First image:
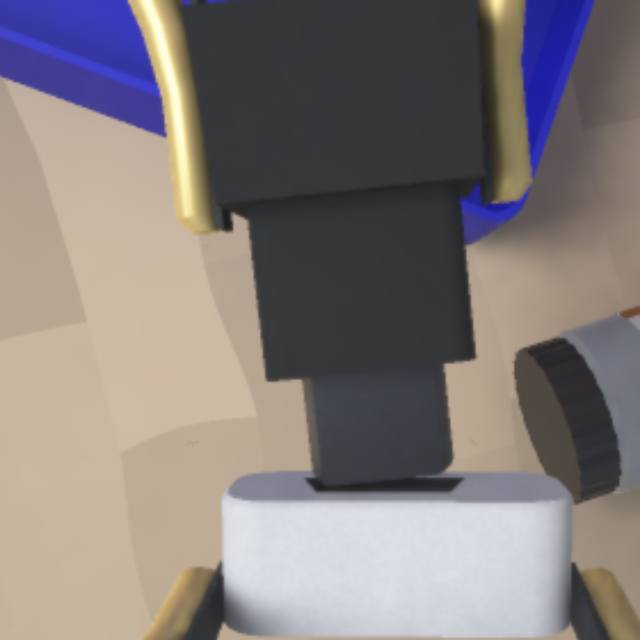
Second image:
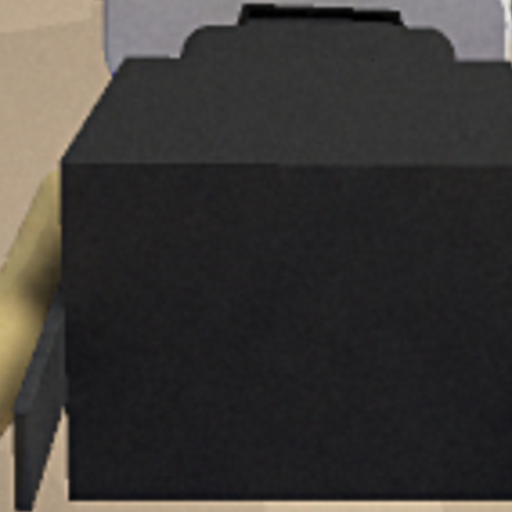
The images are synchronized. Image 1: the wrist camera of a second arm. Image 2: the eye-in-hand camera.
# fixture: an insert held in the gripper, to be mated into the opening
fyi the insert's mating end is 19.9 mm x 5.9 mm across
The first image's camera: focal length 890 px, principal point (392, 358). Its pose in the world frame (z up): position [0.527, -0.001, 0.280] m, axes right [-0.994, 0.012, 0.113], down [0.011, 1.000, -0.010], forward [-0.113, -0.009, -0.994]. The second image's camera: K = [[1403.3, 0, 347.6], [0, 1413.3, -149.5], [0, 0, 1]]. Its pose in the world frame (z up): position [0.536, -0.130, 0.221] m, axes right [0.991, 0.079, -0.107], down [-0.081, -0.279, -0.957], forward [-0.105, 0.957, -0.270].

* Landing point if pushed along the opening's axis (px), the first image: (383, 485)
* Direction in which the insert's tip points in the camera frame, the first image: [0.10, 0.99, 0.07]

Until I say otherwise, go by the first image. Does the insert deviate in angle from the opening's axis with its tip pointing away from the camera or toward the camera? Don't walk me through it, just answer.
Toward

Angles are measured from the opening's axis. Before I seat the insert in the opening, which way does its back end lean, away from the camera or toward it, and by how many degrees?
Away from the camera, by 2 degrees.

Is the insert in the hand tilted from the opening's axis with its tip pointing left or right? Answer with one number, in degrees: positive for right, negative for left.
6

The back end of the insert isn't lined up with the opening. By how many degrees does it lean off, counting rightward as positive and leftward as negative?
-6°
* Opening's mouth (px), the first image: (383, 485)

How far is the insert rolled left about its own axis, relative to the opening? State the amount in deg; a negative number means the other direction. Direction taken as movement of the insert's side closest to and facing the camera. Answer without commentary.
0

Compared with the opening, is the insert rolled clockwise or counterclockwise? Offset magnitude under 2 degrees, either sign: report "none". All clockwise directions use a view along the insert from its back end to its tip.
none
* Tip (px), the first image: (383, 476)
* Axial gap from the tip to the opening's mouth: 1.2 mm

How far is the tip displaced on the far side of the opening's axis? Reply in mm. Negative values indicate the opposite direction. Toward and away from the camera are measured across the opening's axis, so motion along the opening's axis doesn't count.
0.0
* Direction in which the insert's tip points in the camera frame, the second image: [-0.01, -0.20, 0.98]
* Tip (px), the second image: (319, 44)
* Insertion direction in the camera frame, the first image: [0.00, 0.99, 0.11]
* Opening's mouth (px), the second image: (320, 41)

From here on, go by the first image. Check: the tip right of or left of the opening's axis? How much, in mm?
0.0 mm
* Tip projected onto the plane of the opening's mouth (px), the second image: (320, 41)
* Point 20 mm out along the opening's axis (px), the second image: (298, 101)
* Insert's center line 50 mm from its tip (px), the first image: (343, 105)
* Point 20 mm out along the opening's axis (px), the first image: (383, 339)

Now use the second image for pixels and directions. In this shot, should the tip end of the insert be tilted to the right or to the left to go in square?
It should be tilted to the right.

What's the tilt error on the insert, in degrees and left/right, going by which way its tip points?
6° left

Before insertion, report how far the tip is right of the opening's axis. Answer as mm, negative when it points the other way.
0.0
